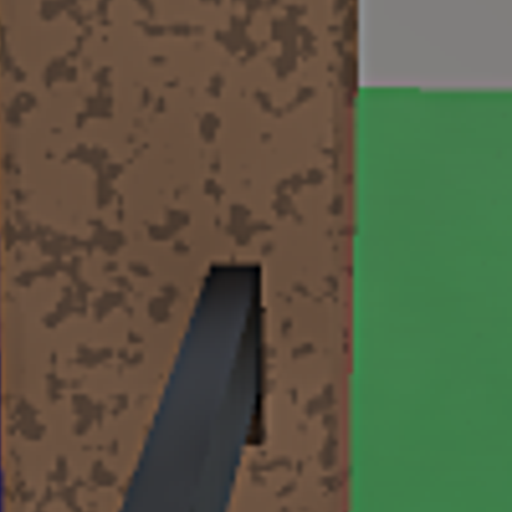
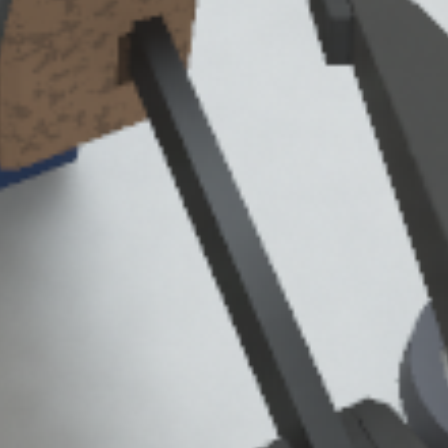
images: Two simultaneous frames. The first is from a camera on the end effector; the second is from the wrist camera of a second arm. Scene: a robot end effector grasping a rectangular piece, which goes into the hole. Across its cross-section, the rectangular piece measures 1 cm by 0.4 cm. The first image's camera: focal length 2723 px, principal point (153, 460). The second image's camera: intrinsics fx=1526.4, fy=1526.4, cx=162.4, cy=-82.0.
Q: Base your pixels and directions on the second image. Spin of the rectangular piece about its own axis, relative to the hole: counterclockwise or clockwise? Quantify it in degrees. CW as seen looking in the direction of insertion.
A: Clockwise, 1°

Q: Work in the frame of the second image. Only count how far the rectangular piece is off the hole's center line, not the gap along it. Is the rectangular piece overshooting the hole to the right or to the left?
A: right

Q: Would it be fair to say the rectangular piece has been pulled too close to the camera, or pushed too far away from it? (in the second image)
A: pulled

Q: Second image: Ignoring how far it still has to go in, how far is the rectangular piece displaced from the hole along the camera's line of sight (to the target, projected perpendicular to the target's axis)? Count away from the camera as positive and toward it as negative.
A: -4.3 mm

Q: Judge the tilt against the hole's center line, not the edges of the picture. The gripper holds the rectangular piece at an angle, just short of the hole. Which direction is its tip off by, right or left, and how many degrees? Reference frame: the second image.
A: Right, 7 degrees
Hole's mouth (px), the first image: (230, 377)
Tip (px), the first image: (235, 325)
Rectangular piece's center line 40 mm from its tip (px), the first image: (185, 487)
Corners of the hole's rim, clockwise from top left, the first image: (196, 308), (264, 308), (263, 445), (196, 445)
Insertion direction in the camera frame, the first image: [-0.02, -0.30, 0.95]
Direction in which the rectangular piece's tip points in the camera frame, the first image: [0.11, -0.31, 0.94]
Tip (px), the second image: (144, 41)
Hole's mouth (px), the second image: (135, 55)
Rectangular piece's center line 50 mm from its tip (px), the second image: (293, 392)
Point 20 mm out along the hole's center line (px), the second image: (205, 173)
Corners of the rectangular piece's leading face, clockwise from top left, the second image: (132, 21), (161, 14), (155, 61), (127, 68)
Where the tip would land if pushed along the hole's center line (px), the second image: (139, 33)
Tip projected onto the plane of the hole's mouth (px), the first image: (234, 320)

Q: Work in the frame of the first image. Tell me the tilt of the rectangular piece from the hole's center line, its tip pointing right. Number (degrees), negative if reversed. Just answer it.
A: 7

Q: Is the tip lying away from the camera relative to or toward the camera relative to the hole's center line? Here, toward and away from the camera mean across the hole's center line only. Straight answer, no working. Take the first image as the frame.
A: Toward
